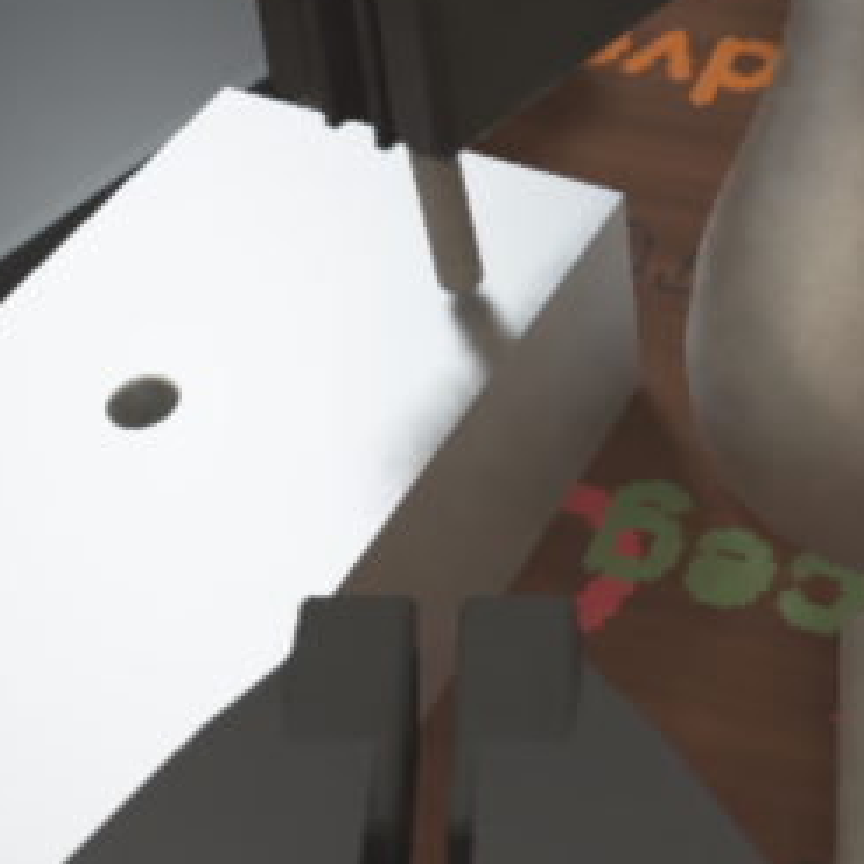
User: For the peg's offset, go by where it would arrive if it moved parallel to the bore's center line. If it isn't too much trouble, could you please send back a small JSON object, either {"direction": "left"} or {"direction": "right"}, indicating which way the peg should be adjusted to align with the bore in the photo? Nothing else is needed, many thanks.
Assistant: {"direction": "left"}
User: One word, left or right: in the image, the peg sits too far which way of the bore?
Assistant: right
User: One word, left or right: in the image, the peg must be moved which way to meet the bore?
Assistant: left
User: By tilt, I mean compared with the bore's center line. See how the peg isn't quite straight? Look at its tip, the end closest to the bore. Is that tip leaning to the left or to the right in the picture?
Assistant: Right
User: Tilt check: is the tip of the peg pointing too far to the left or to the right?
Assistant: right
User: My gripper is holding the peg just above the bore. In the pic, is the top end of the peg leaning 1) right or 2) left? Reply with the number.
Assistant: 2
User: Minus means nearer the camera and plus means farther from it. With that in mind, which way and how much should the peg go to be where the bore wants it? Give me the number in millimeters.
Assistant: -3 mm
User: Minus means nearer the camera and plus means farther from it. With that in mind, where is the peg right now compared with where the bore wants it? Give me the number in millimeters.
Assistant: +3 mm
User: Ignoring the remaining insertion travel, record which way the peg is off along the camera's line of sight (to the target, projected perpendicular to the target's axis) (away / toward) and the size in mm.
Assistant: Away, 3 mm
